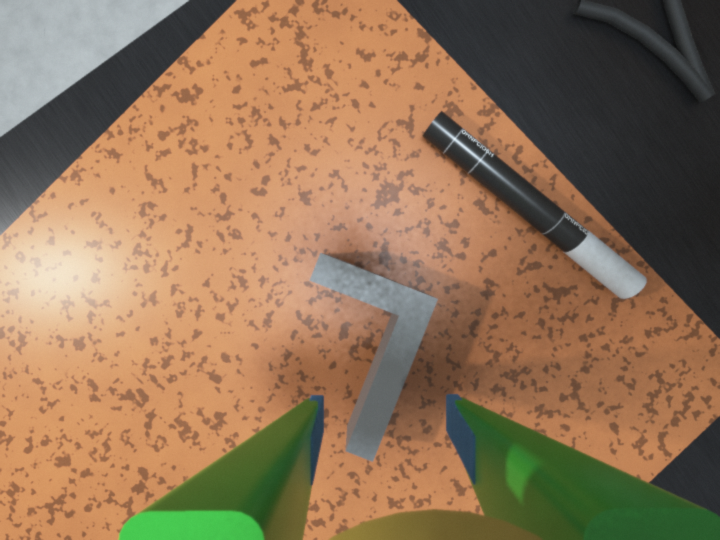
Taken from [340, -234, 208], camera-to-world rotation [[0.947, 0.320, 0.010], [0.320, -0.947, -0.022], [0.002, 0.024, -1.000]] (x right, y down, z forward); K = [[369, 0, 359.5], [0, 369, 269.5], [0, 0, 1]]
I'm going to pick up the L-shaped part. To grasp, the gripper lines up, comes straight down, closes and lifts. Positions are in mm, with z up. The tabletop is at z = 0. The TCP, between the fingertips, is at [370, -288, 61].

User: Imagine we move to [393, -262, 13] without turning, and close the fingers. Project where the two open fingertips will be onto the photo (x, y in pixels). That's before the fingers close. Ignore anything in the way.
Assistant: [390, 344] and [483, 344]

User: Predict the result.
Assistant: A finger hits the L-shaped part on the way in.

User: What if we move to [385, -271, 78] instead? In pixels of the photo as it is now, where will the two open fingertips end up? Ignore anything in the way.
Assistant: [377, 401] and [515, 400]

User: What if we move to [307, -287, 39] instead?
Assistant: [200, 347] and [306, 346]

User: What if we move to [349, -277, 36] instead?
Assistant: [294, 355] and [399, 355]

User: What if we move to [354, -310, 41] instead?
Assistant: [281, 428] and [388, 427]

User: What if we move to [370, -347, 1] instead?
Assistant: [301, 466] and [387, 466]

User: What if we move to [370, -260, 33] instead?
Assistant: [348, 333] and [451, 333]

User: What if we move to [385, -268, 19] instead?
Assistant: [373, 352] and [468, 351]

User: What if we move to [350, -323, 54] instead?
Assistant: [255, 468] and [371, 468]
